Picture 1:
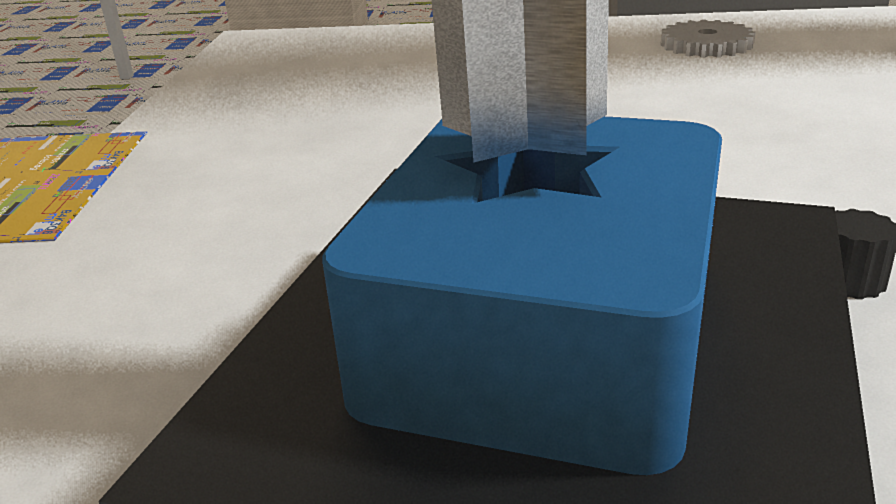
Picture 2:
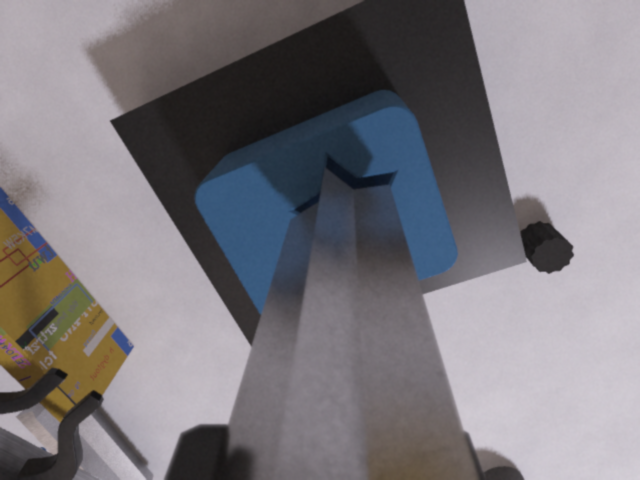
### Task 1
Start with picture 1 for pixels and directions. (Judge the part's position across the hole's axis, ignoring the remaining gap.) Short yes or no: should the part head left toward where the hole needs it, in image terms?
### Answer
No
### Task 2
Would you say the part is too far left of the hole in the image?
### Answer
Yes
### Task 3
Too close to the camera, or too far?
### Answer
Too close.
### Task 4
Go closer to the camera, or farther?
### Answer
Farther.
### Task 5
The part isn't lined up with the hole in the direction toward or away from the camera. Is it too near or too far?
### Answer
Too near
